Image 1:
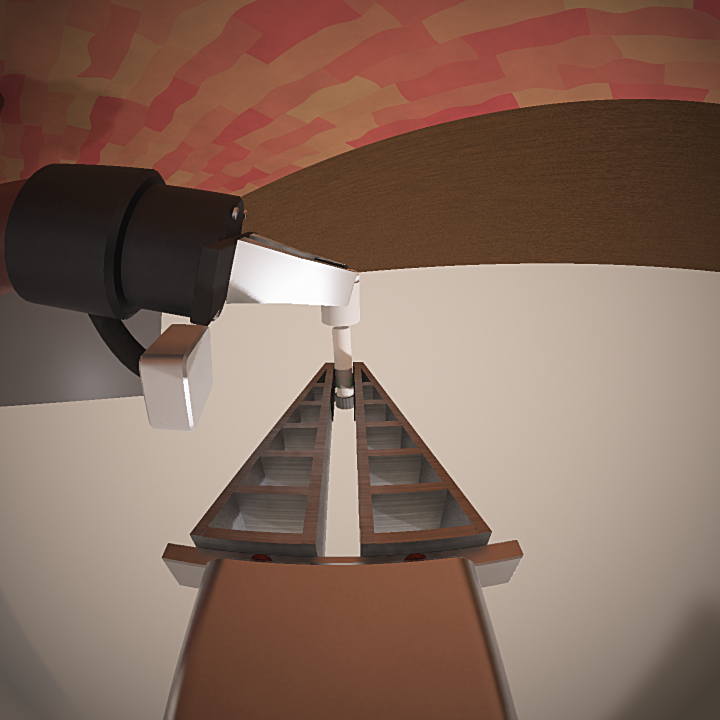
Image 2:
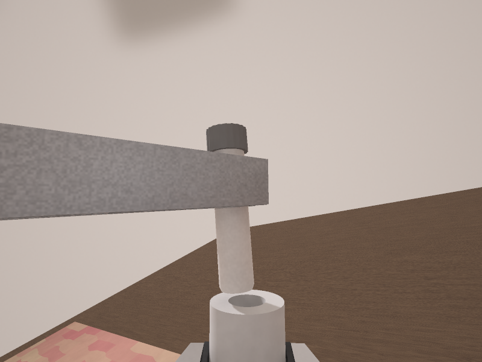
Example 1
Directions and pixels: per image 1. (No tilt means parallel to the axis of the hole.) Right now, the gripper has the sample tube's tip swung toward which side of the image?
Left
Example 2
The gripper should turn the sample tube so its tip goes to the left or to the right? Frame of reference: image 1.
So the tip goes to the right.
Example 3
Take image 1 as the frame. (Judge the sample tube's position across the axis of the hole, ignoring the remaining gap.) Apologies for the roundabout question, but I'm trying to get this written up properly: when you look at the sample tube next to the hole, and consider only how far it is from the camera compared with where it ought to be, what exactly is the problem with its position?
It's too close to the camera
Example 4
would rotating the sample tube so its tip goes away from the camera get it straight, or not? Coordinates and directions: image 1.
no
